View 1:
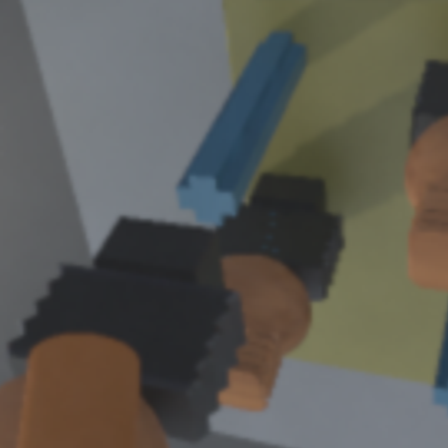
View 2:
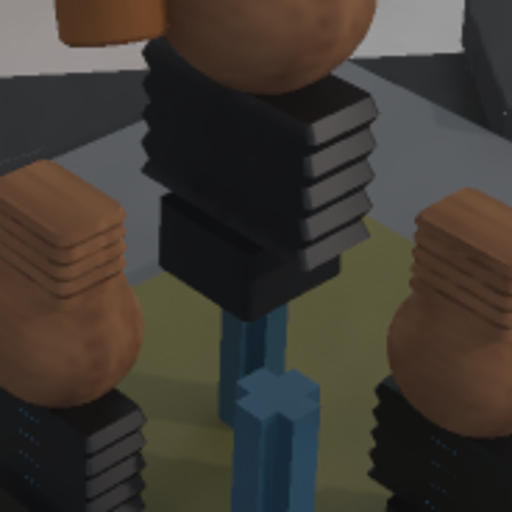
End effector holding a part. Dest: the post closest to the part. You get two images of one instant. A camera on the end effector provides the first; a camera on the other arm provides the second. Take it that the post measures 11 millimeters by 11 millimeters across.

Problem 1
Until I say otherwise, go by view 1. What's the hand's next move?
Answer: Move the part 4.7 mm farther from the camera. Then guide it straight on.
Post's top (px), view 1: (205, 201)
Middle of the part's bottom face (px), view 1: (173, 260)
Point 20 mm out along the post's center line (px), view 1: (166, 274)
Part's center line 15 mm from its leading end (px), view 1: (139, 326)
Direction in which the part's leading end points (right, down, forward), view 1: [0.36, -0.63, 0.69]
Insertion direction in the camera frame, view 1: [0.36, -0.63, 0.69]
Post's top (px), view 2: (278, 394)
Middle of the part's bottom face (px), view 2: (249, 269)
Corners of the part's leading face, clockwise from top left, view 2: (154, 265), (251, 217), (344, 273), (247, 326)
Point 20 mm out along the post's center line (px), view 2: (284, 268)
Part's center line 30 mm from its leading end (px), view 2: (258, 60)
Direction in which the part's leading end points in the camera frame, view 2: [-0.04, 0.89, 0.46]
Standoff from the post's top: 20.5 mm
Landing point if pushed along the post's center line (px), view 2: (243, 399)
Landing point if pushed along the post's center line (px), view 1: (213, 184)
